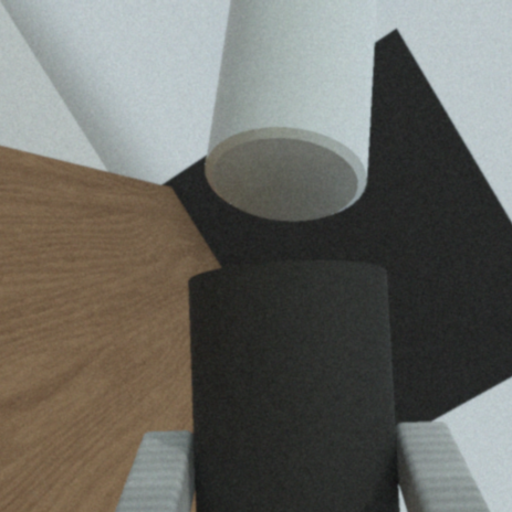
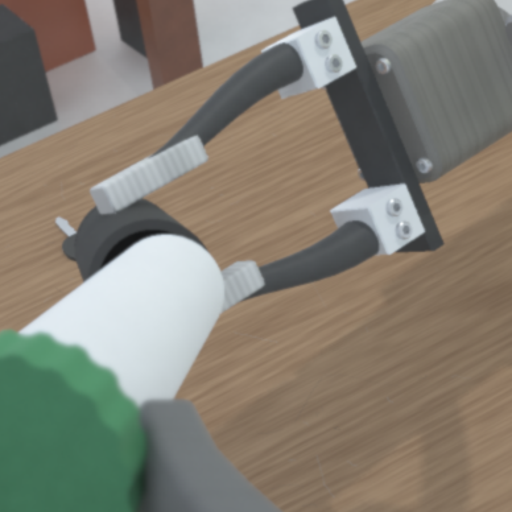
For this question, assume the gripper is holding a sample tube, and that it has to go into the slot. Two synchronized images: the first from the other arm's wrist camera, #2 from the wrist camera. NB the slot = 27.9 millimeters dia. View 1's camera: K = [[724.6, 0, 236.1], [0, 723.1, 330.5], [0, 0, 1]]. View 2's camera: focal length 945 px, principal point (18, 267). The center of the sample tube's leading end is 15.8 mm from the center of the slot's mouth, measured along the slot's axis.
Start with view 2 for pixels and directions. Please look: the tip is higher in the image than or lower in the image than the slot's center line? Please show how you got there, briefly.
Tip at (168, 289), slot at (151, 282)
Gap along the axis ≈ 15.8 mm
Pushed straight in, it lands at (158, 277)
Its miss has a component of 5.0 px up in the image
Scale that way ≈ 3.78 px/mm
Offset = 5.0 / 3.78 = 1.3 mm
So: Higher
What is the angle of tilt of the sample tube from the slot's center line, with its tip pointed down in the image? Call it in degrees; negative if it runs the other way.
-1
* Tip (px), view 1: (284, 183)
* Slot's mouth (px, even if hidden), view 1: (286, 278)
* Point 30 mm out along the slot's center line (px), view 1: (278, 107)
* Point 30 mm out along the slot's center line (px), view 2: (169, 307)
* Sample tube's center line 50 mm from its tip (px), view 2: (122, 342)
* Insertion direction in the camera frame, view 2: [0.00, -0.17, 0.98]
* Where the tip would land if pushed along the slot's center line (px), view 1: (288, 276)
